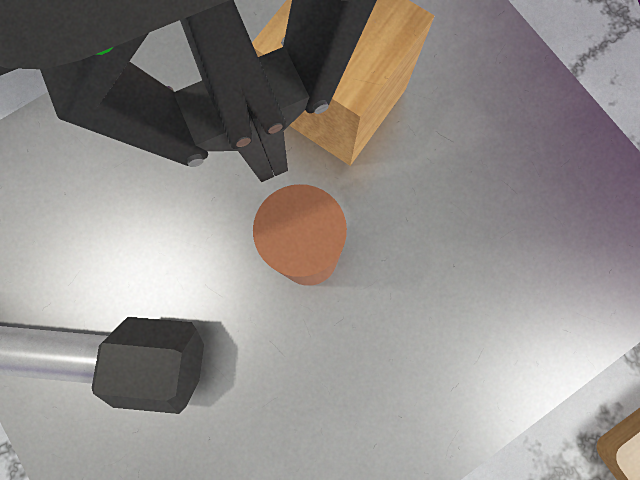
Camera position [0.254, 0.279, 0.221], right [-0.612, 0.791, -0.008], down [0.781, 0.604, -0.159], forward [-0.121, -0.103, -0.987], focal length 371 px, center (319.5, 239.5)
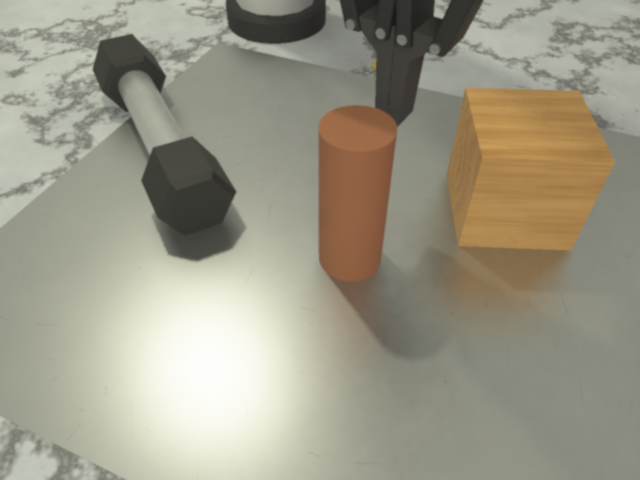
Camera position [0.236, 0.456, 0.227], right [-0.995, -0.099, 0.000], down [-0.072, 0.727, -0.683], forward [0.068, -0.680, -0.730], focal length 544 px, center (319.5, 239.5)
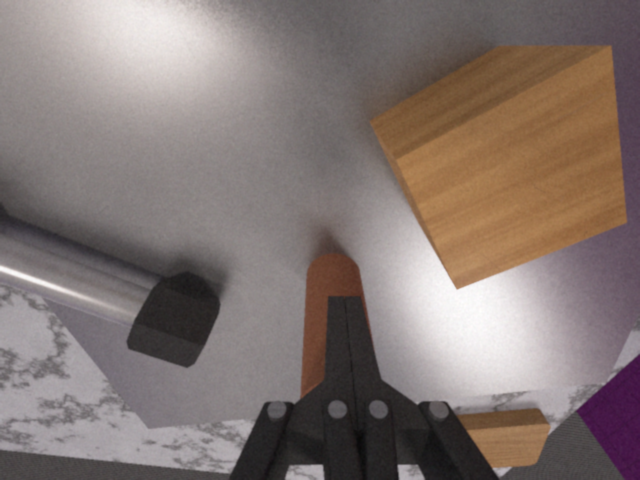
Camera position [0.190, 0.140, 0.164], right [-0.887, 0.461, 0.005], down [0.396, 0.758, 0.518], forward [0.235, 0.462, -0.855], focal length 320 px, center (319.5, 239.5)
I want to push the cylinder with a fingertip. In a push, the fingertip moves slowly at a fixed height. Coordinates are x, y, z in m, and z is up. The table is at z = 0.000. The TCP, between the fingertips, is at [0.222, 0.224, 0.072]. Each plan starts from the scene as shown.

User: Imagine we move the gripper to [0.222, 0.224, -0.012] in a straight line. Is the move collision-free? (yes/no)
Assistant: no

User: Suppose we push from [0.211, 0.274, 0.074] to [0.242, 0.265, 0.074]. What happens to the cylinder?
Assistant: It starts to tip over.

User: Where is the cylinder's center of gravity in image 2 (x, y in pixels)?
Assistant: [353, 199]

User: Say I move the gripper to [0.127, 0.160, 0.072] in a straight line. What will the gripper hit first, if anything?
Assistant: Nothing
